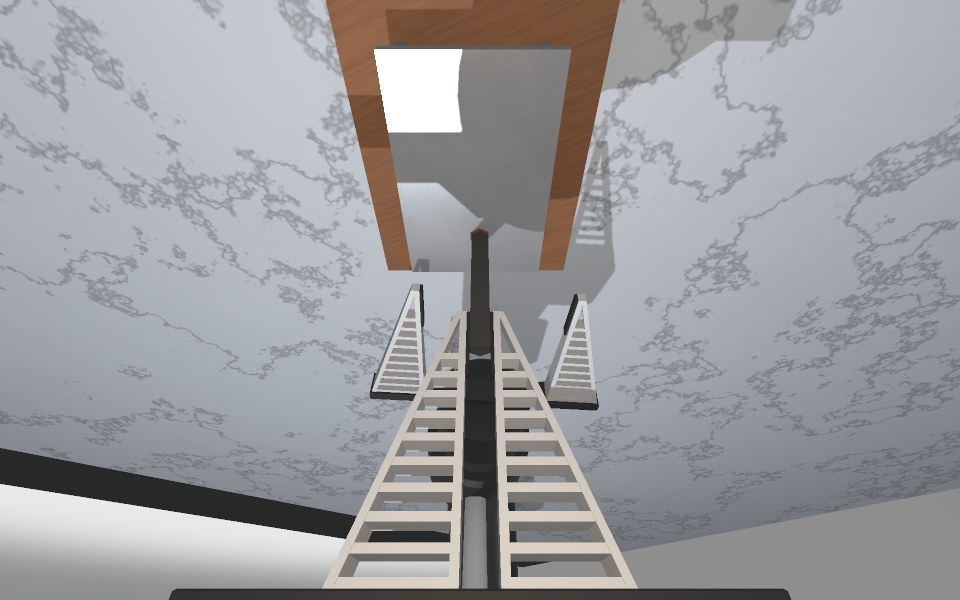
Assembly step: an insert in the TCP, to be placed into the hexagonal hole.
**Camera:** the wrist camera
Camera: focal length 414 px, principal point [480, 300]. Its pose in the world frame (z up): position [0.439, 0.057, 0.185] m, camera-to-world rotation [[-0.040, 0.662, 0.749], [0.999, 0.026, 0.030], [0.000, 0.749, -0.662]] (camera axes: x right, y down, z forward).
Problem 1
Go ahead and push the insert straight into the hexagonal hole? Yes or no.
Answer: Yes. It's lined up and straight, so guide it straight in.
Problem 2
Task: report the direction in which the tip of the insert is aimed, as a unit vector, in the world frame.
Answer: [0.00, 0.00, -1.00]
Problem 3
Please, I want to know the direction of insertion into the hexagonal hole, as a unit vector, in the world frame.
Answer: [0.00, 0.00, -1.00]
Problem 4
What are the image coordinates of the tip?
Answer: [480, 237]
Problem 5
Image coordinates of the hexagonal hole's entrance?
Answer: [479, 236]
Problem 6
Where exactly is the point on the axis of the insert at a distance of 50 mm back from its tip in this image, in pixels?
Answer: [480, 329]
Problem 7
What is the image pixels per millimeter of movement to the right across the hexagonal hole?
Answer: 2.3
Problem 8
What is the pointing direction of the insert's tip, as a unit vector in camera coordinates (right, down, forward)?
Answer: [0.00, -0.75, 0.66]
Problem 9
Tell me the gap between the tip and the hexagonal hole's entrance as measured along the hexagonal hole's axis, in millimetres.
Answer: 1.1 mm
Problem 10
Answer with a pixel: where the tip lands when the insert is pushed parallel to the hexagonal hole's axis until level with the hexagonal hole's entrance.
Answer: [480, 235]
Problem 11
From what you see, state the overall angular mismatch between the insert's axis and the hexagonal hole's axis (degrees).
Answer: 0°
